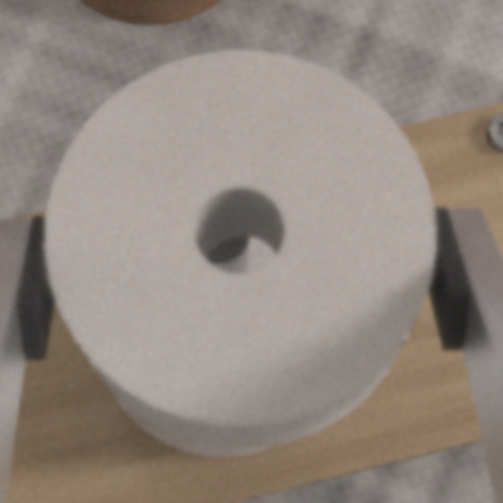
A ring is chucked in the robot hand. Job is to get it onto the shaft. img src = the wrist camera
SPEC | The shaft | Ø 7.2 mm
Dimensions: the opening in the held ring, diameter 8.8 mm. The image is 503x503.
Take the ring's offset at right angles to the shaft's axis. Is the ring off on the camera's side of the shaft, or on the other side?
the camera's side
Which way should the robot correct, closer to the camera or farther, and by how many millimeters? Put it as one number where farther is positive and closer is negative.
+6.7 mm
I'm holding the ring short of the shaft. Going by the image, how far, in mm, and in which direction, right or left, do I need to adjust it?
2.6 mm, left
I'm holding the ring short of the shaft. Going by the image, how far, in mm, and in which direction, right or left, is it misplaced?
2.6 mm, right
